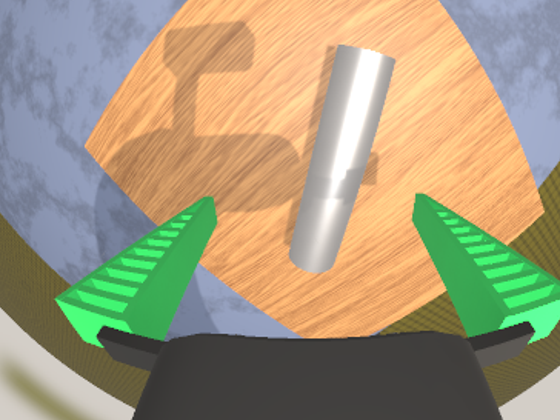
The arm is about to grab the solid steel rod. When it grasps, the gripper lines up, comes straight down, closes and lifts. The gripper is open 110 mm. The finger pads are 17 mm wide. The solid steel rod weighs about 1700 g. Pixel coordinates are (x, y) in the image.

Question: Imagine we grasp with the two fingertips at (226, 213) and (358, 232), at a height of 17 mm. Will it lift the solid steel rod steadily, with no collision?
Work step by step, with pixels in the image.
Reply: Way in: clear.
The fingers overlap it by 23 mm from their tips.
Width at the pads: 41 mm
Once gripped, the pads press on it about 5° from head-on.
Weight: about 1700 g
Center of mass: (337, 167), 55 mm horizontally from the middle of where it's gripped
That's more twist than the pads can resist.
Answer: No
